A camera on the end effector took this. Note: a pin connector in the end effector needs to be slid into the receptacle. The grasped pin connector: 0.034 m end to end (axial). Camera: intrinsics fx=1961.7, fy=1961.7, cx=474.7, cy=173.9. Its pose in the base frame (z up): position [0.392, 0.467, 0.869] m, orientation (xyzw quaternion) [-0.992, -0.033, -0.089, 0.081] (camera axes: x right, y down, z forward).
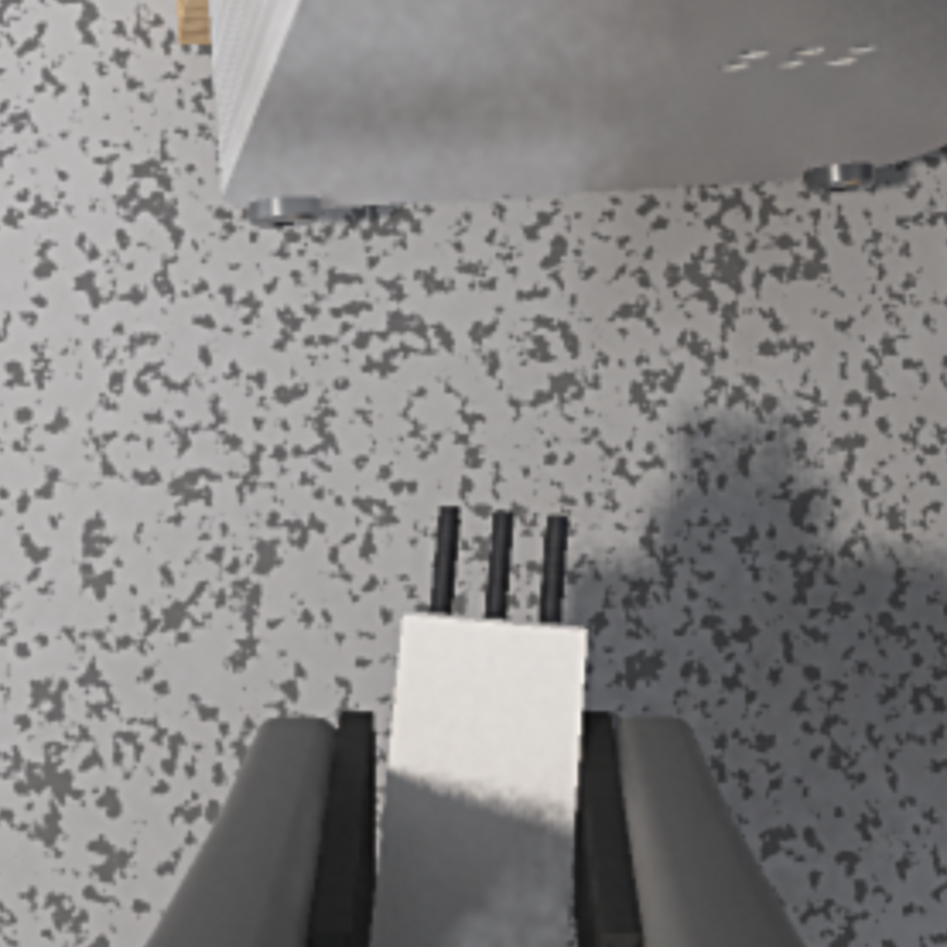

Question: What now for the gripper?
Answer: Tilt the pin connector's rear end 9° right and 14° away from the camera, pivoting on its tip. Twist it 10° clockwise, as seen from its rear end. Move the pin connector 21 mm right and 11 mm toward the camera. Then push it straight in.
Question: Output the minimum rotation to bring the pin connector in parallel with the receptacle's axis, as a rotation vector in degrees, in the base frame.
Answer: [11, 2, 12]
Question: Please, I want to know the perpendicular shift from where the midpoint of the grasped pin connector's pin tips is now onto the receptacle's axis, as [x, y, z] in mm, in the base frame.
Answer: [17.3, 2.4, 16.2]
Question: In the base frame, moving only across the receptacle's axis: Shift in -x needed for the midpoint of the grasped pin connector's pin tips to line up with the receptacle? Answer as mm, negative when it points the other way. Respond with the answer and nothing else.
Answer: -17
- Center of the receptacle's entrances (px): [797, 57]
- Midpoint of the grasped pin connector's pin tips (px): [503, 517]
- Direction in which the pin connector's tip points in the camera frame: [0.09, -0.93, 0.36]
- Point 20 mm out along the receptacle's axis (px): [833, 385]
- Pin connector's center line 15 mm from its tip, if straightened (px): [523, 753]
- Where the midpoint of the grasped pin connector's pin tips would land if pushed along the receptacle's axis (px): [469, 120]
